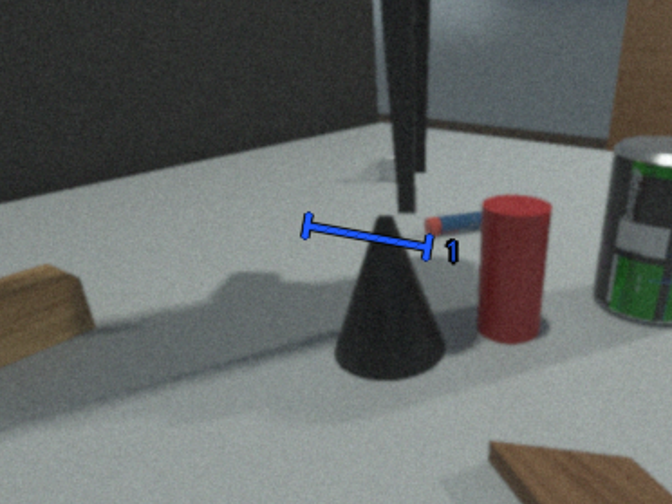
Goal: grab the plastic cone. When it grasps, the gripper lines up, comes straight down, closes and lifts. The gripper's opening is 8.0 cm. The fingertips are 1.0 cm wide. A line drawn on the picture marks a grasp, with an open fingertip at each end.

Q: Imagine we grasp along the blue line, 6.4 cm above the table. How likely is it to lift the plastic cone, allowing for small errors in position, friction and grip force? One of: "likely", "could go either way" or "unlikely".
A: unlikely
